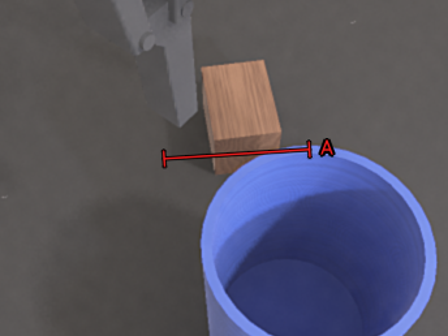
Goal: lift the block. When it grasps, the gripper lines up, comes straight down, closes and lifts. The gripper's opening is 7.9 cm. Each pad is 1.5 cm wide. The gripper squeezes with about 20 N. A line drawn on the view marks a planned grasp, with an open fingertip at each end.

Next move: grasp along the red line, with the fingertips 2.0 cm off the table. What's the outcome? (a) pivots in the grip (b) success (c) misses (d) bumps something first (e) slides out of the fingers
b
